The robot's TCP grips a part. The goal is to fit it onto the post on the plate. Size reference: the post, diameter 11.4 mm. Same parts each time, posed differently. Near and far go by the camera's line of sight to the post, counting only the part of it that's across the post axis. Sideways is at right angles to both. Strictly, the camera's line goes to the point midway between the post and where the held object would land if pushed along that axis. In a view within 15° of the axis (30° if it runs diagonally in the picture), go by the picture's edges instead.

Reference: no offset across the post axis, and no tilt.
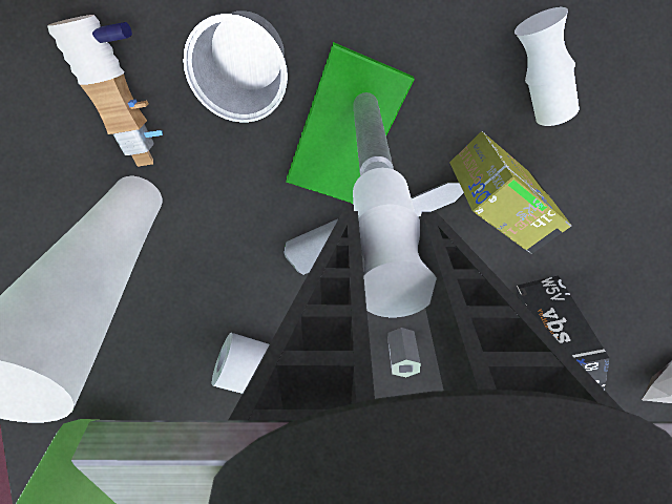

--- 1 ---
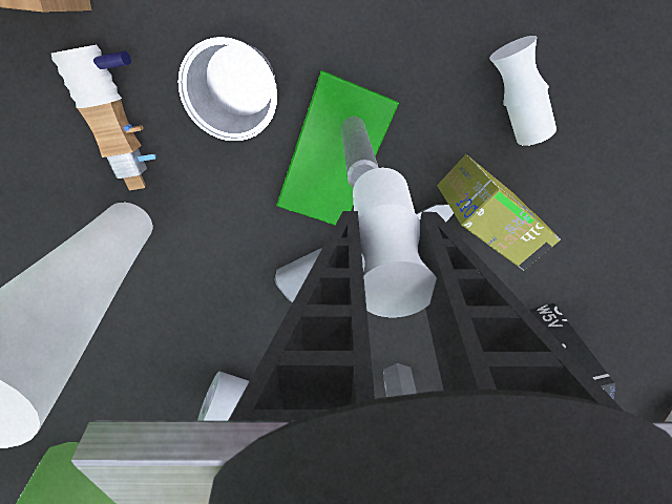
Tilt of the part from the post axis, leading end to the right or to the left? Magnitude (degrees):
Right, 3.4°
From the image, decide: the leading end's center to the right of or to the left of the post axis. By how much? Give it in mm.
Right, 3.8 mm
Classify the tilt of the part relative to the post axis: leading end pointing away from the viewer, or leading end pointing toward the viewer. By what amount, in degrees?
Toward, 7.9°
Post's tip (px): (364,177)

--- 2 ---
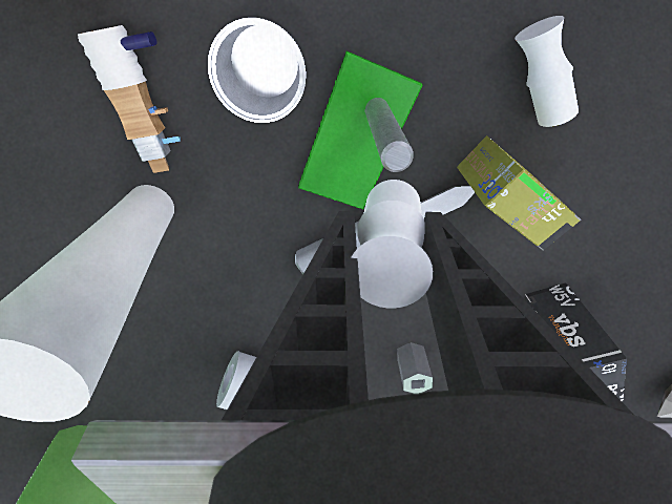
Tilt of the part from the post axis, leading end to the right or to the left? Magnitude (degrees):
Right, 6.7°
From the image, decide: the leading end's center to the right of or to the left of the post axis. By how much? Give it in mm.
Left, 6.8 mm
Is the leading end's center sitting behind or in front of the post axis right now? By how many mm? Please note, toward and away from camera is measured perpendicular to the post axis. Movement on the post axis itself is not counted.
Behind, 6.2 mm
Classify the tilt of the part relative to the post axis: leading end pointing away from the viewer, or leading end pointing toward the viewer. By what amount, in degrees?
Away, 10.4°
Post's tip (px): (397,158)

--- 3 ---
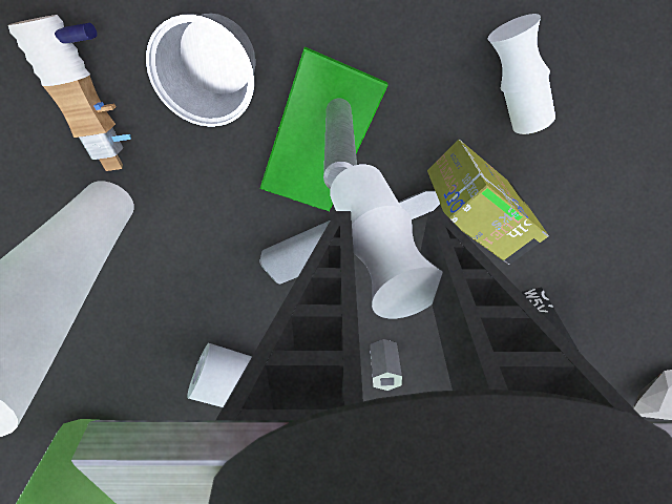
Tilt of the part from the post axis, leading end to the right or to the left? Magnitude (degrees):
Left, 14.1°
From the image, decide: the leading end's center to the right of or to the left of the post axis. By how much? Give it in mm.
Right, 4.8 mm
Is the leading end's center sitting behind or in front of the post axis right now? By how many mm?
In front, 0.5 mm
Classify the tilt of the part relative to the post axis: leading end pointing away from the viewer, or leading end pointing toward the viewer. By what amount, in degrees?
Toward, 8.1°
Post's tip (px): (341,179)

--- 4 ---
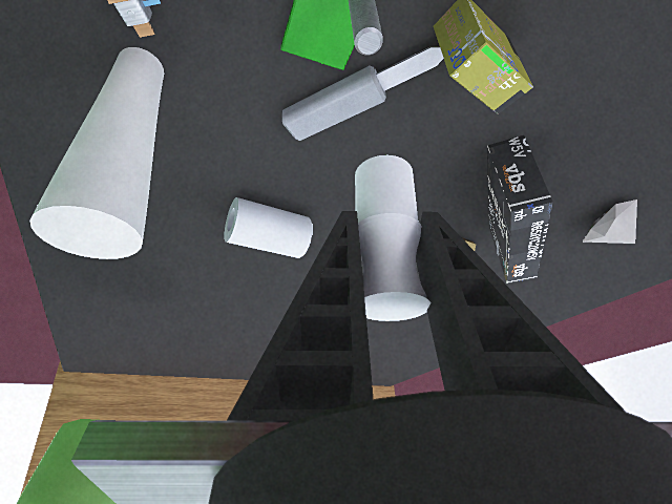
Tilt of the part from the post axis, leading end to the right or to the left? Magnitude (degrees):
Right, 4.3°
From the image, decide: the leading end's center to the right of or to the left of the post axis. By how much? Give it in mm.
Left, 2.6 mm
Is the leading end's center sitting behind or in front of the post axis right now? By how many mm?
In front, 2.4 mm
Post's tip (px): (368,43)

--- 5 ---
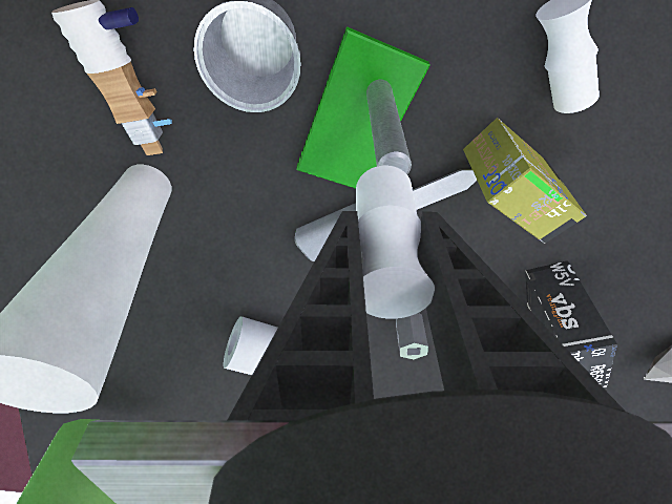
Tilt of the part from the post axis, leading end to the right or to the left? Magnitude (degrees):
Right, 1.8°
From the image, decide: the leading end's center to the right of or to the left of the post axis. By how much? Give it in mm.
Left, 4.6 mm
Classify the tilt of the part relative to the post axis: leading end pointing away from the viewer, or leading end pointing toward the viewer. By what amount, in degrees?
Away, 1.3°
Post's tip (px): (394,168)

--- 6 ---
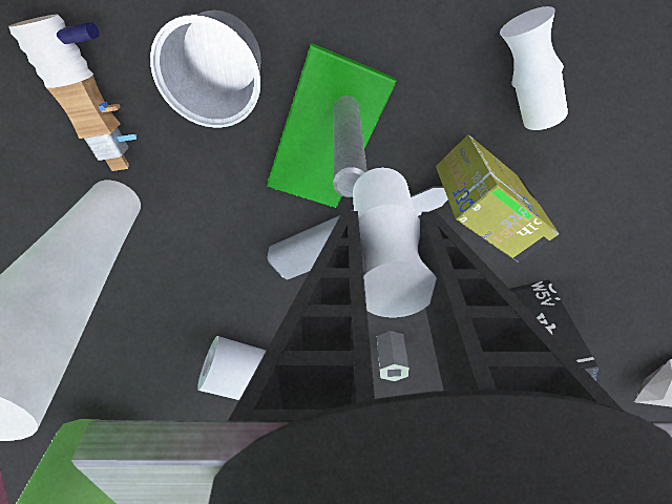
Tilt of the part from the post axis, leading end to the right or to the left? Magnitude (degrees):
Left, 0.2°
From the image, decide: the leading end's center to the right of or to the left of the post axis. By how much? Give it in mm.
Right, 9.0 mm
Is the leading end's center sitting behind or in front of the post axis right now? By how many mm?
Behind, 1.5 mm
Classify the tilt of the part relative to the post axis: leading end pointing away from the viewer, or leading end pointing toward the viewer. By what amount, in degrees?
Away, 1.1°
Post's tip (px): (350,184)

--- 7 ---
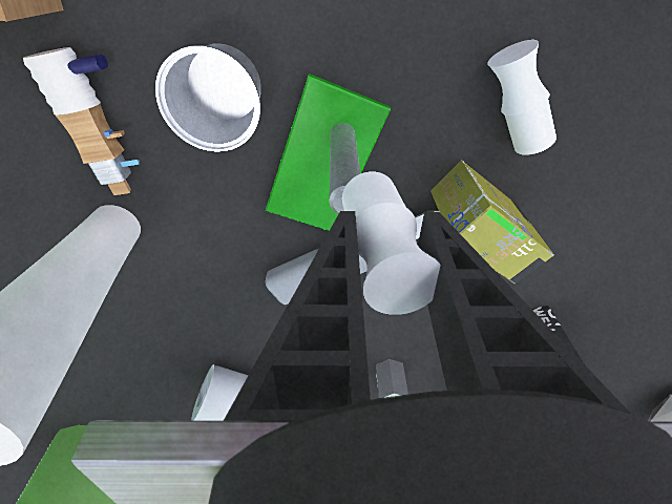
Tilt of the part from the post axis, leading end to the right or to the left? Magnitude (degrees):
Left, 6.6°
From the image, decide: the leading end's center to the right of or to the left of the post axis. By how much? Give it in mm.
Right, 7.3 mm
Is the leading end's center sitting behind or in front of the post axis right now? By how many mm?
In front, 3.0 mm
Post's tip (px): (346,202)
